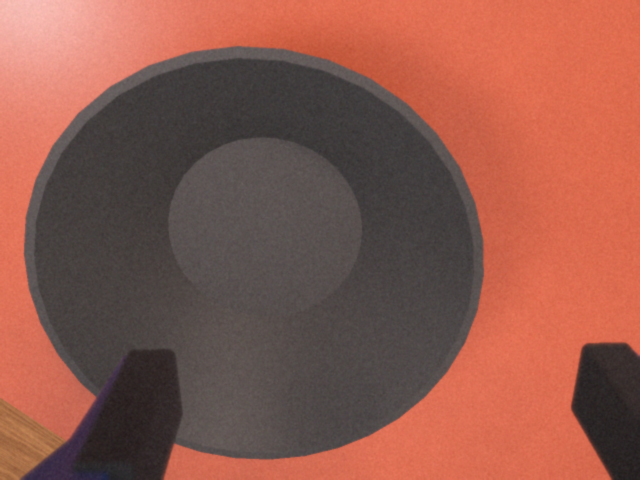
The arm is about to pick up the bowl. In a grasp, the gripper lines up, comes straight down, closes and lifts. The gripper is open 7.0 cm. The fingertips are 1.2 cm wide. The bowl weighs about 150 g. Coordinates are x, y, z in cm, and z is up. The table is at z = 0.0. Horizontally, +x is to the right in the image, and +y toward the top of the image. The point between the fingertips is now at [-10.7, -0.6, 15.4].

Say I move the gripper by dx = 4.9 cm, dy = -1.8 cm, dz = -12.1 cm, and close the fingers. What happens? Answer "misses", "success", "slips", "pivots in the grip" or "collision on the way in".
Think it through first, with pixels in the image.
Open fingertips: [383, 220] and [574, 217]
Their height above the table: 3.2 cm
Way in: clear.
The fingers overlap it by 1.8 cm from their tips.
Width at the pads: 1.9 cm
Once gripped, the pads press on it about 20° from head-on.
Weight: about 150 g
Center of mass: [262, 249], 7.3 cm horizontally from the middle of where it's gripped
That's more twist than the pads can resist.
Answer: pivots in the grip

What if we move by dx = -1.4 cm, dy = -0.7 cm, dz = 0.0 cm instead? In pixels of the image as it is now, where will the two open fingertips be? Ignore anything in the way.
[105, 416] and [491, 410]

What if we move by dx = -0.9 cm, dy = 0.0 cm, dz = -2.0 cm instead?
[156, 323] and [494, 318]
